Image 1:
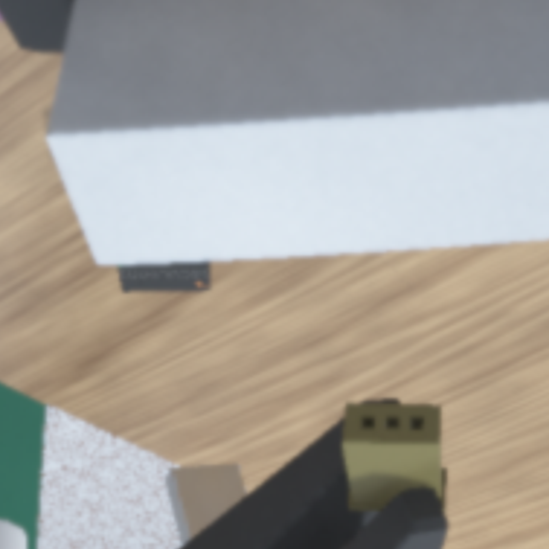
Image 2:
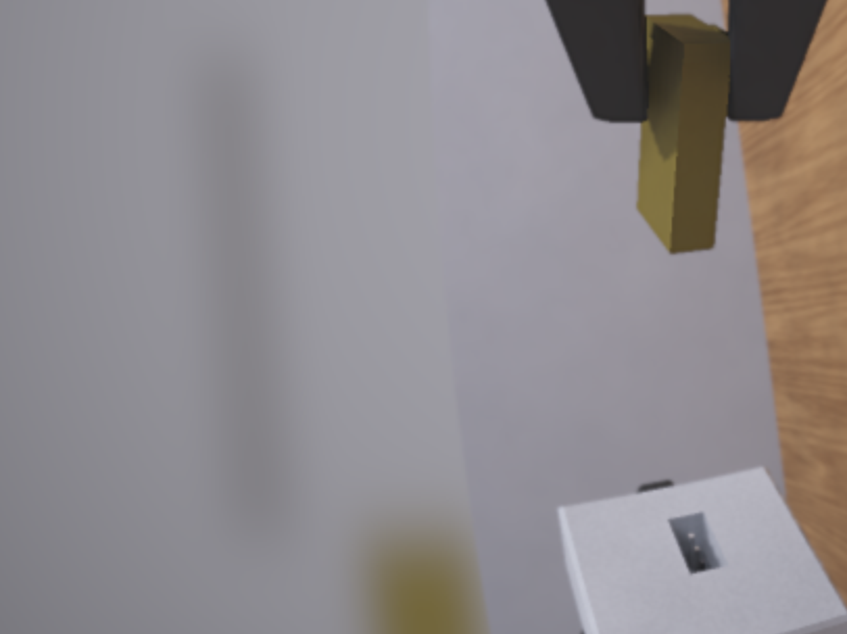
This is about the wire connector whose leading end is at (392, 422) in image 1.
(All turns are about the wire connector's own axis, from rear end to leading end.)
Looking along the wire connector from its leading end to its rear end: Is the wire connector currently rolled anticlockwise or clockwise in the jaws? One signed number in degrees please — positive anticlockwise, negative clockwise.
-21

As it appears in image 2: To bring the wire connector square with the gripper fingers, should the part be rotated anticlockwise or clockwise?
clockwise

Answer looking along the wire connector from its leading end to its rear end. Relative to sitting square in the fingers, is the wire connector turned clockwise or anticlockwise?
clockwise

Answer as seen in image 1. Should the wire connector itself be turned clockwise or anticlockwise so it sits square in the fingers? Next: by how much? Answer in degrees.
anticlockwise, 21°
